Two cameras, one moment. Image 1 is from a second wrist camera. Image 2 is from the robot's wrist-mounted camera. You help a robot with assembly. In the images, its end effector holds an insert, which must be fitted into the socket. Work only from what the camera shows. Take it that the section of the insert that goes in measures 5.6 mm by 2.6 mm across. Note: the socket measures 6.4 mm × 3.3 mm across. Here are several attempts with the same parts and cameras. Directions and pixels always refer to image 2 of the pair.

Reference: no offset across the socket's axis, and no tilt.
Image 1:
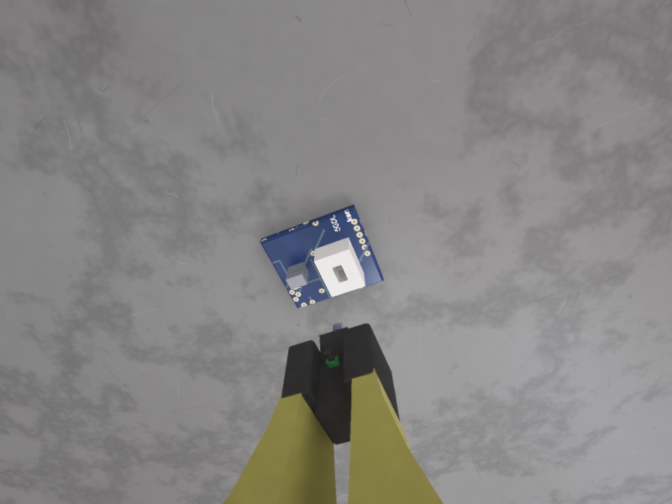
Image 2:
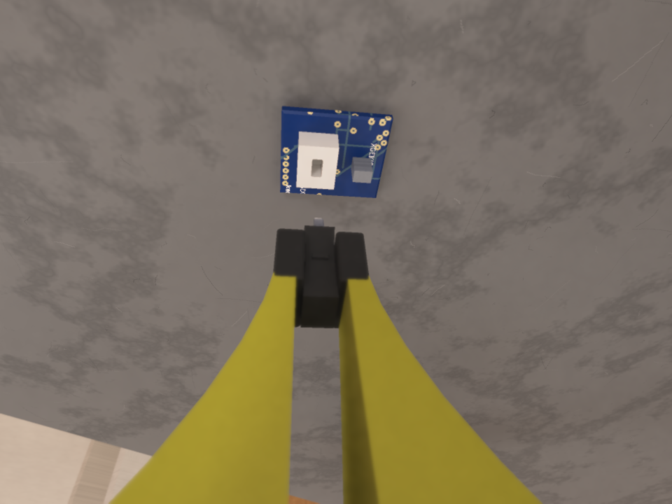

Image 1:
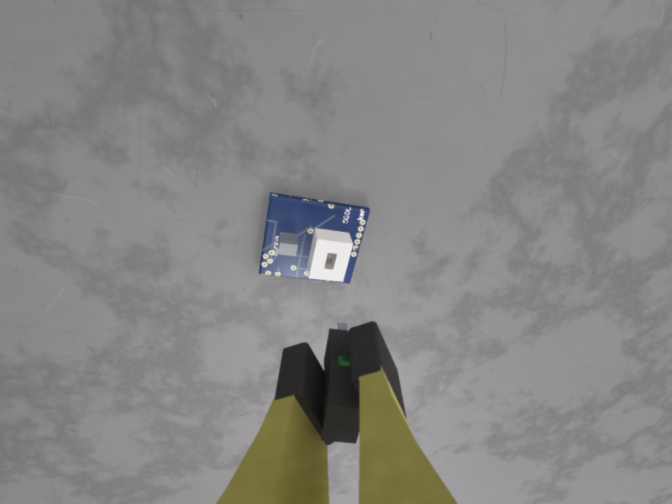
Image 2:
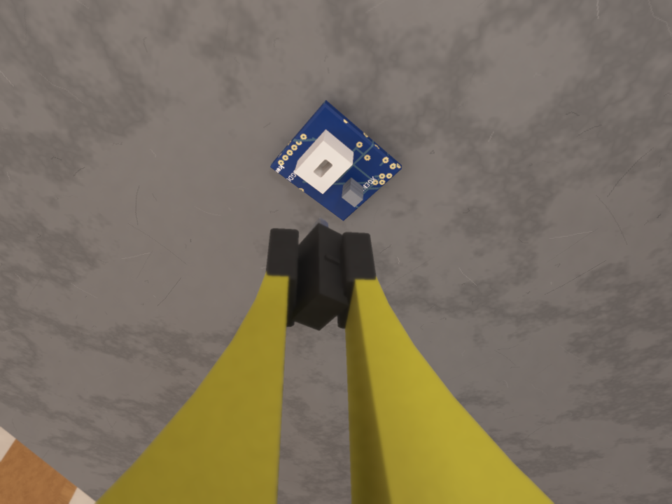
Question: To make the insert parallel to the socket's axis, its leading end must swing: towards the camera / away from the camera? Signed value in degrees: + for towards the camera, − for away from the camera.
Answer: -3

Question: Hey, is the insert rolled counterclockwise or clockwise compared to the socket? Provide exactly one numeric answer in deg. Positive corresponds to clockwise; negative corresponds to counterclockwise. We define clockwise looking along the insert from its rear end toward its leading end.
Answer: -4

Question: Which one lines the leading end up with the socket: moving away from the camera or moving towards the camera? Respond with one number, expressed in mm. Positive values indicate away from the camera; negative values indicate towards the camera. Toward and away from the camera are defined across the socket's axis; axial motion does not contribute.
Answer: 1
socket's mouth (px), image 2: [322, 168]
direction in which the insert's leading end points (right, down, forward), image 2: [-0.04, -0.69, 0.72]

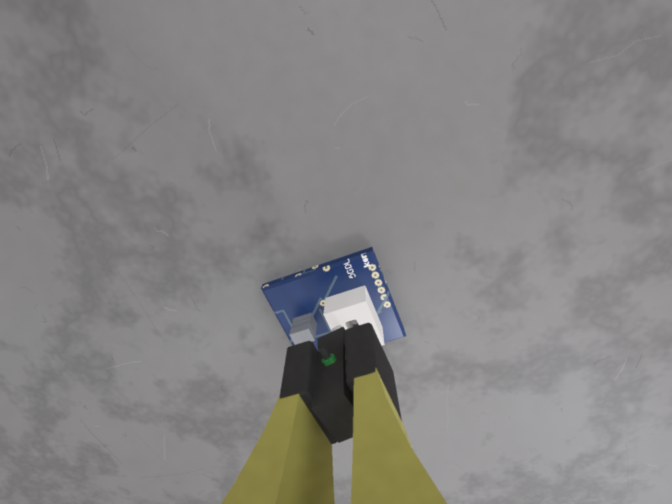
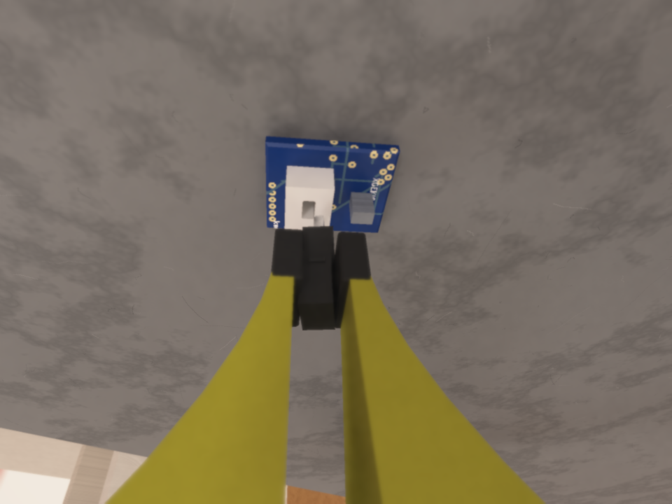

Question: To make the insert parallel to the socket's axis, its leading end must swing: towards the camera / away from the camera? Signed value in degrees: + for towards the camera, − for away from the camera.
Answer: 0

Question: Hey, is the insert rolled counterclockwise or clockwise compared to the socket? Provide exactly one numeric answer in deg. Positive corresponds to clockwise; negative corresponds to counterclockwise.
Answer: -8

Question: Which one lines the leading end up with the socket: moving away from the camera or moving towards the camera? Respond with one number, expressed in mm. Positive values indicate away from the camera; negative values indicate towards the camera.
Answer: -2
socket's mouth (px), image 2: [308, 210]
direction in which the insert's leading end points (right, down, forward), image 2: [0.00, -0.76, 0.65]

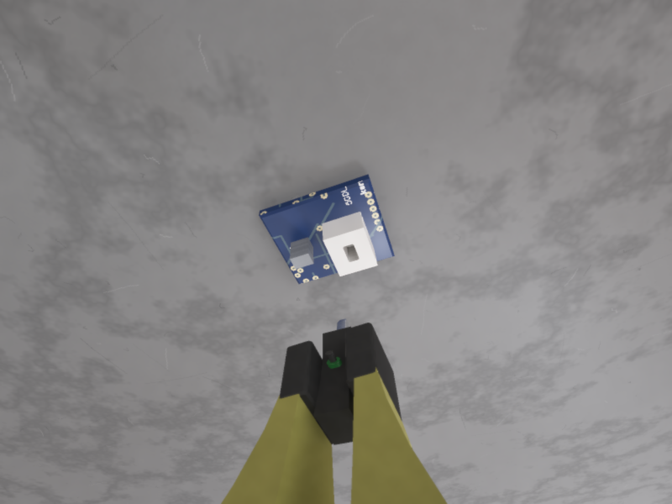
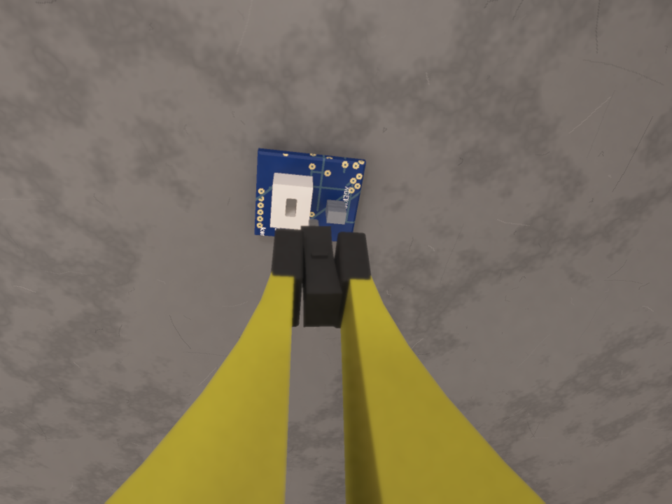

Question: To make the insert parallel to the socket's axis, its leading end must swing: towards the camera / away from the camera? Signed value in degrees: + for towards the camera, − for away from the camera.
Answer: -8

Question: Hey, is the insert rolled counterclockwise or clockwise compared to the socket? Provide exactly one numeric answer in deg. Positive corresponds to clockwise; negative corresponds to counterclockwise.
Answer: -2

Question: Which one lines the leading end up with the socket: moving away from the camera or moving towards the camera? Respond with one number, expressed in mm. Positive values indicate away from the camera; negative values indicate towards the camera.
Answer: 6
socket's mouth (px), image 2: [291, 207]
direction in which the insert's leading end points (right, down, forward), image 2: [-0.11, -0.67, 0.74]
